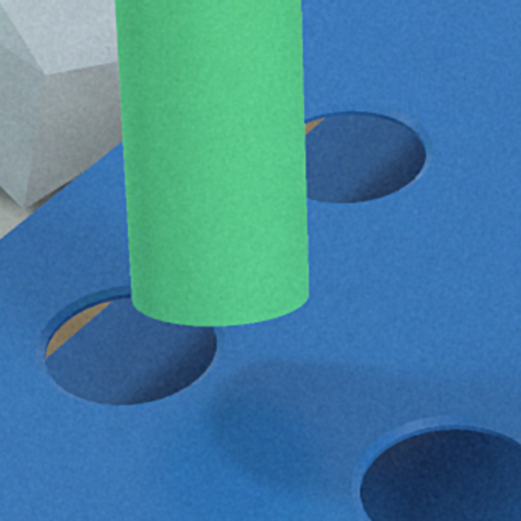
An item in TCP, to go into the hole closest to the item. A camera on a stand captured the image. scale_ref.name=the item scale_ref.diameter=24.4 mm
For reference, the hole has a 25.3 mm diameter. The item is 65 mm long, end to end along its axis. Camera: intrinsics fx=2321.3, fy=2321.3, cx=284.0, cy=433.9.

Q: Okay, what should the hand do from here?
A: Swing the item's upper end 4° left and 19° toward the camera, pivoting on its tip. Shift the item 13.5 mm left and 11.7 mm away from the camera. Then guide it straight in.
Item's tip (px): [220, 295]
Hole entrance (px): [130, 343]
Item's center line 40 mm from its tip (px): [208, 6]
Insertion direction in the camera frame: [0.06, 0.74, 0.67]
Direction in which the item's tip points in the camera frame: [0.03, 0.92, 0.39]
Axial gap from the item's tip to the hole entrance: 16.2 mm
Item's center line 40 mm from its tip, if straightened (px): [196, 47]
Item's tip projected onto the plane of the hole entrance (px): [229, 384]
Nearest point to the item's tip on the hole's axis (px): [118, 255]
